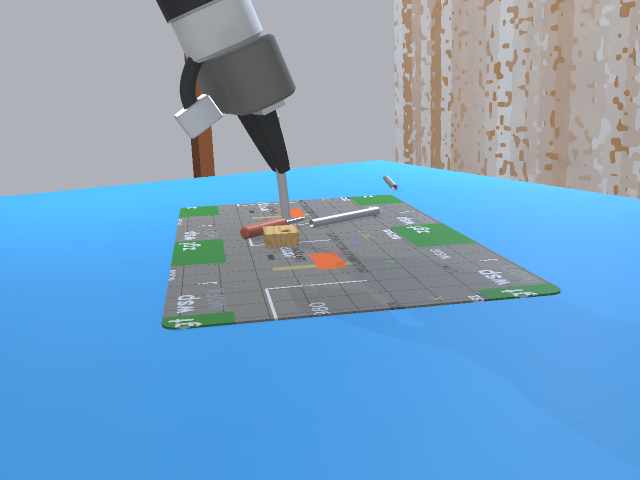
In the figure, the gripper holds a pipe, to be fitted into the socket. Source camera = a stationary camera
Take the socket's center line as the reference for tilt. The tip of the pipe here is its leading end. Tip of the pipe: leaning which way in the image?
Right
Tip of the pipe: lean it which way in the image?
Left
